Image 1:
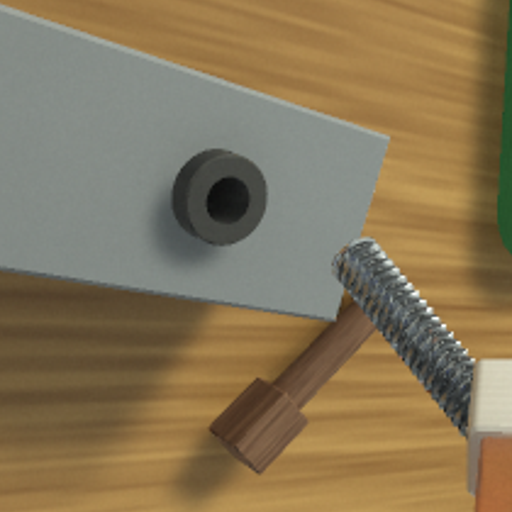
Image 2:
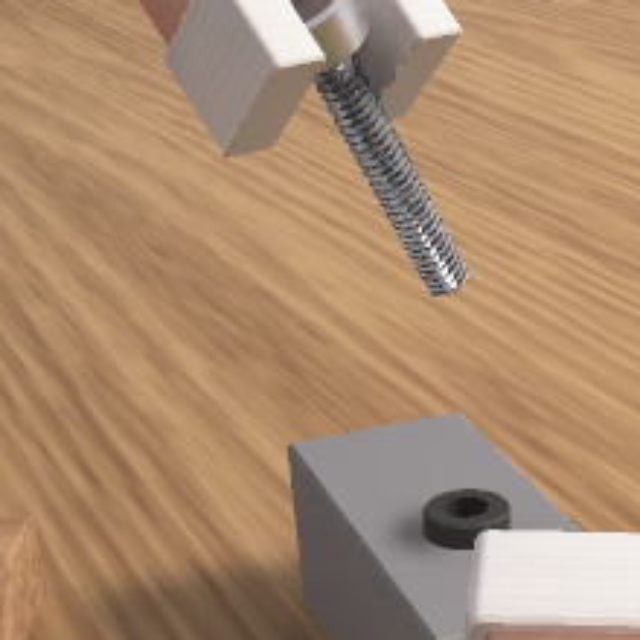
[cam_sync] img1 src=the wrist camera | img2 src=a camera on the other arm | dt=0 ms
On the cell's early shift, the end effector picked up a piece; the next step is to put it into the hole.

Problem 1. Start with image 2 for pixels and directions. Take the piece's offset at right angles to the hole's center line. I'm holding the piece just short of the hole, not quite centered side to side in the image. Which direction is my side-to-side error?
Leftward.
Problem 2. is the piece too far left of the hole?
yes
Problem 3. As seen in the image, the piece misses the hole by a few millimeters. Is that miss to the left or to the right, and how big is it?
To the left, 1.0 mm
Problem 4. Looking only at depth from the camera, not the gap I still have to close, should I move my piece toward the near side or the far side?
Toward the near side.
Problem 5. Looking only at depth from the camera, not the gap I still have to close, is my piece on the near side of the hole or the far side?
It's on the far side.
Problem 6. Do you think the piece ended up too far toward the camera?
No
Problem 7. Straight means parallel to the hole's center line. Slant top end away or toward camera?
away
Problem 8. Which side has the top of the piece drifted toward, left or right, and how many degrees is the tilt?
Left, 20°
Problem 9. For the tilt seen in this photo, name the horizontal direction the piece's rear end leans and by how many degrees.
Left, 20°
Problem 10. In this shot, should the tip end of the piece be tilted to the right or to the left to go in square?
It should be tilted to the left.
